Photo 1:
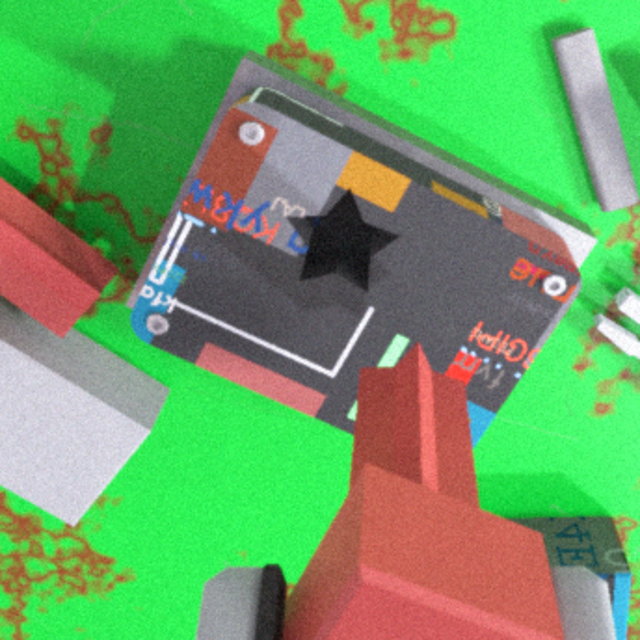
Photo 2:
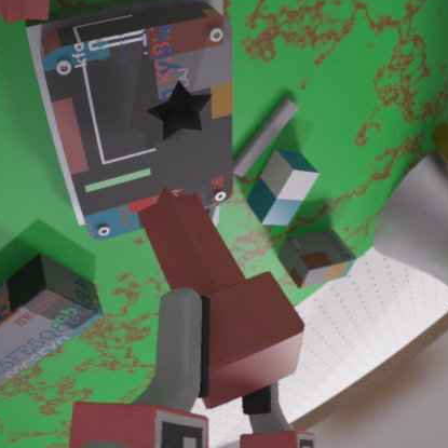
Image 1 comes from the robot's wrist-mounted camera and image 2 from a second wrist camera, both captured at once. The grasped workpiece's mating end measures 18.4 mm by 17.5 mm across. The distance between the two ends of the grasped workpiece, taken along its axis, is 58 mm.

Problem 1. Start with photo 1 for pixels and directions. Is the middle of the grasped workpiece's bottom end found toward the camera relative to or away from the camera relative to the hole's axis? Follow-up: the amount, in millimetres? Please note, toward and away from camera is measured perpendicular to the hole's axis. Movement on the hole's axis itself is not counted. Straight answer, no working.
away, 19.2 mm

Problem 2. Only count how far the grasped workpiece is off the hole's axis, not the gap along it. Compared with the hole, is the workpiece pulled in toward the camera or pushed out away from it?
Pushed out

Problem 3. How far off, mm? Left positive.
-14.5 mm

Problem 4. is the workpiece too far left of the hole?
no

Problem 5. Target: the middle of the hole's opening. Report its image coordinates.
(340, 243)

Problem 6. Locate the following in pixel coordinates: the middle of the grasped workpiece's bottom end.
(410, 389)

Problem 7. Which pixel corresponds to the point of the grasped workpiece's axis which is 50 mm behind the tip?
(412, 629)

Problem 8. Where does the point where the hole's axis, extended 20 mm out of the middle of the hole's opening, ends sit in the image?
(331, 292)

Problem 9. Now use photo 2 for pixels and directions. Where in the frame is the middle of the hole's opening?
(180, 111)

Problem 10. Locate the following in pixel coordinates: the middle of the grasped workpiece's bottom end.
(168, 209)

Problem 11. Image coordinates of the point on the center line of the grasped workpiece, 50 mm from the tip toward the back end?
(239, 348)

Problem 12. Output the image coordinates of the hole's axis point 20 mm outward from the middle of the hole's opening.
(205, 149)

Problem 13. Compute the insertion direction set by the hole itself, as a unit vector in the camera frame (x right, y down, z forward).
[-0.41, -0.52, 0.75]

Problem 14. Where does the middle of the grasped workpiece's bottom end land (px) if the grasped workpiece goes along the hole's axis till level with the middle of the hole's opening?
(151, 174)

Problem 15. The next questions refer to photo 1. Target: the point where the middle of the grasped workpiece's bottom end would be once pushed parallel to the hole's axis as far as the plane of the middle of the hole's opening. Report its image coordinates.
(409, 339)

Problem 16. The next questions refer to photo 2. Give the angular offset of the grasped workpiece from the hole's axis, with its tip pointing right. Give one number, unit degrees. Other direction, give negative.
0
